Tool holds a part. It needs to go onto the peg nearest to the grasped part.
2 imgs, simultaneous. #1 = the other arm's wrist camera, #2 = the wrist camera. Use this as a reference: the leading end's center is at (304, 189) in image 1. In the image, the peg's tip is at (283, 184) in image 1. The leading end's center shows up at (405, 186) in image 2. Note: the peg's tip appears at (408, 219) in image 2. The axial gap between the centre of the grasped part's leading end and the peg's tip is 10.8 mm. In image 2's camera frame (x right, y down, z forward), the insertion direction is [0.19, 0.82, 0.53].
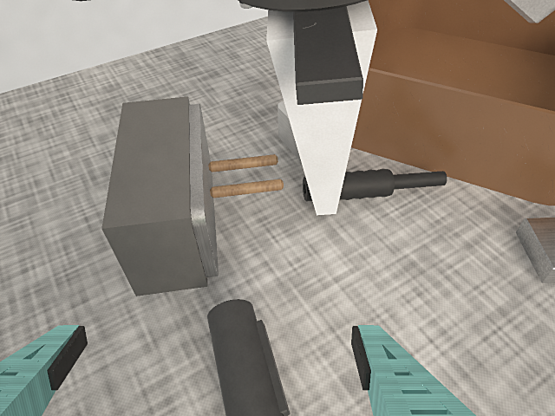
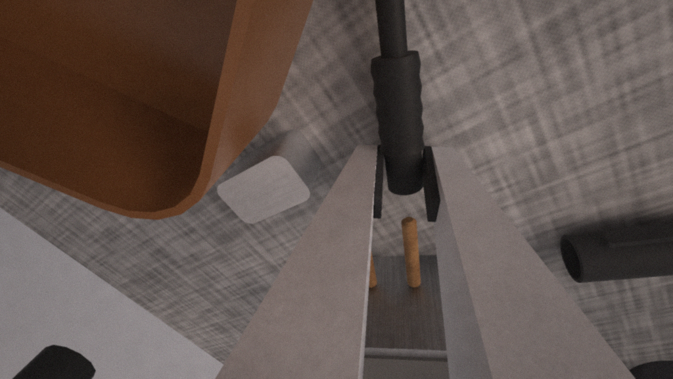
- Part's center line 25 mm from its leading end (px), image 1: (353, 185)
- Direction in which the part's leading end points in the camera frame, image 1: [-0.99, 0.08, -0.12]
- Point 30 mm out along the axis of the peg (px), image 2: (402, 144)
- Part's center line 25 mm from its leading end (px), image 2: (399, 118)
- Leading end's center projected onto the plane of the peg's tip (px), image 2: (407, 210)
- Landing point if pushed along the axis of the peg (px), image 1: (283, 191)
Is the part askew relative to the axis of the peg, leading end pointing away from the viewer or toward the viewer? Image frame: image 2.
Toward
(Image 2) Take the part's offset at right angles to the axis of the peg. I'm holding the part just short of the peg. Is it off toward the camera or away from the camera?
It's off away from the camera.
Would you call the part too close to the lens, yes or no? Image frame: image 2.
No
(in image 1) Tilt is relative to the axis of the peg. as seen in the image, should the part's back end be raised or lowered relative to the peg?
it should be raised.
